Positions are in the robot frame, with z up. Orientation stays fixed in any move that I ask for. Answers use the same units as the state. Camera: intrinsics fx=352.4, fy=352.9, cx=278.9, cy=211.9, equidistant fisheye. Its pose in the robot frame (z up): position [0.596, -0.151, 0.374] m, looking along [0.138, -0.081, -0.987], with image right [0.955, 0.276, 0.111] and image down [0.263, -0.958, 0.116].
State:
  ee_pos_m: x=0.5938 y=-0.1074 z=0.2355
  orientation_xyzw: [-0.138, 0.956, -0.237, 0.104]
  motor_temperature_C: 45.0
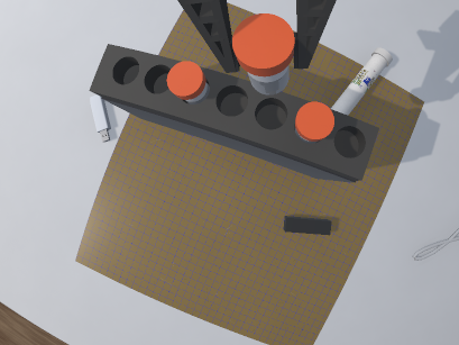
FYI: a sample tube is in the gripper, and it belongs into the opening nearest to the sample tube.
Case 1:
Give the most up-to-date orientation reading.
[-0.138, 0.956, -0.237, 0.104]
